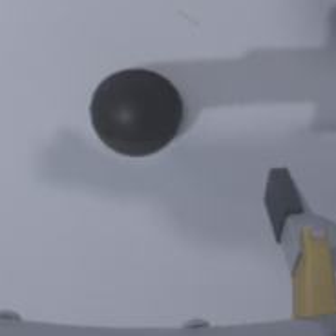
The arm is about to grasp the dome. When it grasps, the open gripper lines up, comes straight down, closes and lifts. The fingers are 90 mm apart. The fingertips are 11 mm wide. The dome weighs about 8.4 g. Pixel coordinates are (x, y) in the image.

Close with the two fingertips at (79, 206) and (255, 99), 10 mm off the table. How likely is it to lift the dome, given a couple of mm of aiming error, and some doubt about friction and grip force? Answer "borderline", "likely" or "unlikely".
unlikely
